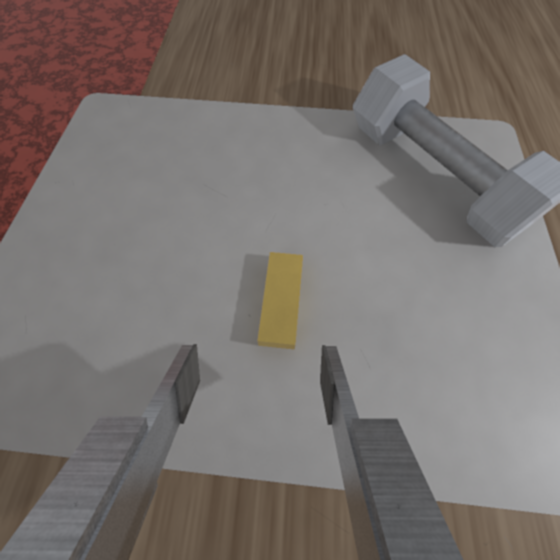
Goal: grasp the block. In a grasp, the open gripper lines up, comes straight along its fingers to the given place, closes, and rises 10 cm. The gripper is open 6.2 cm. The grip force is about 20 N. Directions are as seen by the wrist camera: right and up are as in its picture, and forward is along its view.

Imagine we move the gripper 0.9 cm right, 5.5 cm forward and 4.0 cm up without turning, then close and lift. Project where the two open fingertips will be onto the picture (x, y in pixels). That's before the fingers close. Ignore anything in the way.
(232, 283) and (323, 284)

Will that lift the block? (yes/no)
yes

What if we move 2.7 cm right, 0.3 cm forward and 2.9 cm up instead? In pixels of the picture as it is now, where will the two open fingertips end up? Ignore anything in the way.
(252, 304) and (372, 305)

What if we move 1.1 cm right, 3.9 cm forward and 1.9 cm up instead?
(232, 315) and (330, 316)
